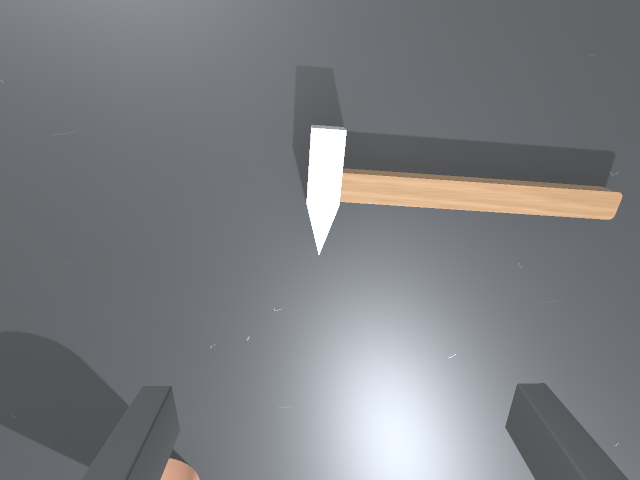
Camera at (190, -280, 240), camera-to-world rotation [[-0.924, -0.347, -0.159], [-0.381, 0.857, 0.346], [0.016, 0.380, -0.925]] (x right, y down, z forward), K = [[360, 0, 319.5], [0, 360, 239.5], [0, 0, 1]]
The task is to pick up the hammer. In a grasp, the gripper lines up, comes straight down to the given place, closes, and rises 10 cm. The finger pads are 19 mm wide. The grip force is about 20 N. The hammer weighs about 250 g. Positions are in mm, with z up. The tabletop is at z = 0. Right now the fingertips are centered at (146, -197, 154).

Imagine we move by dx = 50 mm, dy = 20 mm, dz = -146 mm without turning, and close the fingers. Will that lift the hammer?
No.

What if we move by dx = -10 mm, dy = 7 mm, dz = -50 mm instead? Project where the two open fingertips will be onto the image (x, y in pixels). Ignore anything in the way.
(231, 337) and (464, 335)

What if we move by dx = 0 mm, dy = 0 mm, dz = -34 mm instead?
(205, 341) and (468, 339)
